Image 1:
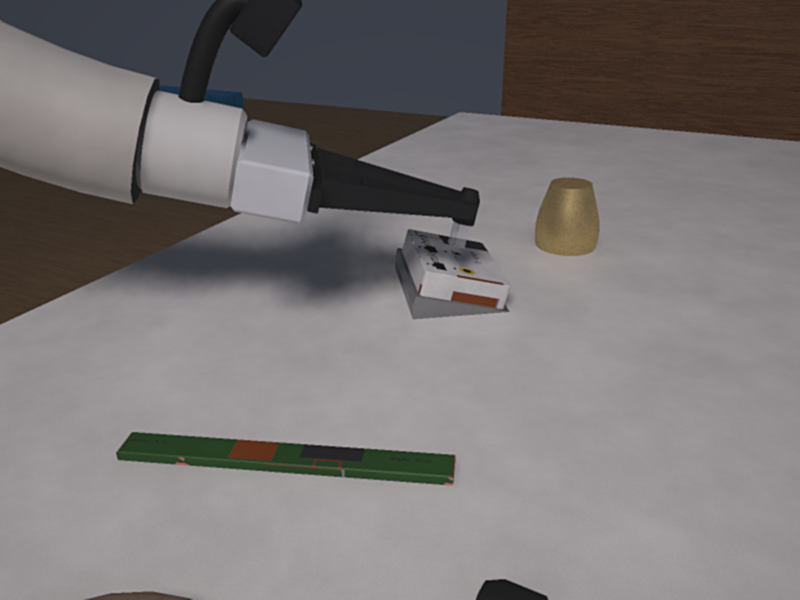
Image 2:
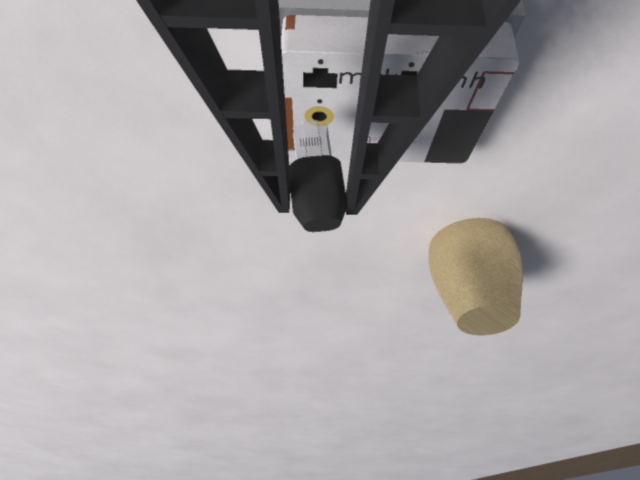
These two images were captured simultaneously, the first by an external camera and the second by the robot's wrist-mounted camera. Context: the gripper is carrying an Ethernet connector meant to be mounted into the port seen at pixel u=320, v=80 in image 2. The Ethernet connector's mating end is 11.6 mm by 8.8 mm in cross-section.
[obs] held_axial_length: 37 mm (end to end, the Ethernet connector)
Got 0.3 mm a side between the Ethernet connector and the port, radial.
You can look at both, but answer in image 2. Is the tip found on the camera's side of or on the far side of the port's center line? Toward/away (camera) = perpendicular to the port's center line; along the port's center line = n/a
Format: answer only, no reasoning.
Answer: Far side
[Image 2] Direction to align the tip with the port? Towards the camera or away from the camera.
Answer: Towards
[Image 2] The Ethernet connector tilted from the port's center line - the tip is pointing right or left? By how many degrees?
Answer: Left, 7.9°
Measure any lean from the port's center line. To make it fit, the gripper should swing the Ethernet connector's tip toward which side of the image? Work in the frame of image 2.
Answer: Right
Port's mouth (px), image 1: (440, 266)
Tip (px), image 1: (457, 245)
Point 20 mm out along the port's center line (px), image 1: (448, 238)
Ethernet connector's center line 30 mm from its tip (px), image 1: (468, 200)
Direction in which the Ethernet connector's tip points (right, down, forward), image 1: [-0.22, 0.94, 0.27]
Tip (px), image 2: (310, 130)
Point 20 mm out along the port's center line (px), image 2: (318, 126)
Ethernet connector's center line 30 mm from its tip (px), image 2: (319, 205)
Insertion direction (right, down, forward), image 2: [0.02, -0.90, 0.43]
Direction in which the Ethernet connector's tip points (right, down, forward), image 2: [-0.11, -0.90, 0.42]
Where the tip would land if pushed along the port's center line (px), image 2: (311, 92)
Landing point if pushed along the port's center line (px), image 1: (449, 269)
